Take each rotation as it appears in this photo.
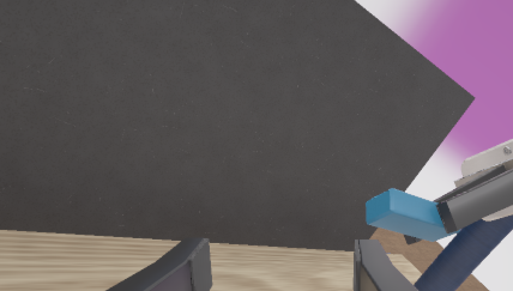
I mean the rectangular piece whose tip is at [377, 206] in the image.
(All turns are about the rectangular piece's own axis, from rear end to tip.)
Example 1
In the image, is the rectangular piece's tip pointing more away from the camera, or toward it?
Toward

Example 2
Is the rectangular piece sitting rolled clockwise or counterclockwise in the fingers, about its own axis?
Counterclockwise
